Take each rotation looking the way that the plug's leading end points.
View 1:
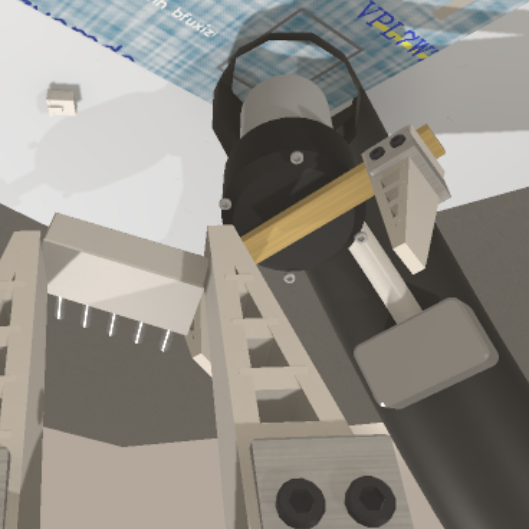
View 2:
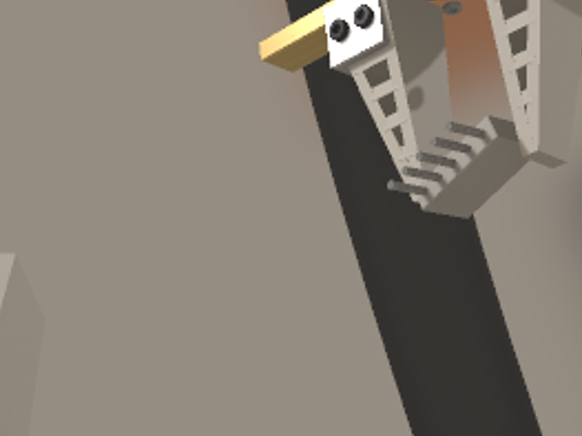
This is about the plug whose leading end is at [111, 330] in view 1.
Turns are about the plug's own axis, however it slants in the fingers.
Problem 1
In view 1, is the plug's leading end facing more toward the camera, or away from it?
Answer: away

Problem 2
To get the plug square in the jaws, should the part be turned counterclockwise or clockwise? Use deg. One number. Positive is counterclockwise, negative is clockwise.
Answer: +17

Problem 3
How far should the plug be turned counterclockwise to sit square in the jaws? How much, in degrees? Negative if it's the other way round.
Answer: +17
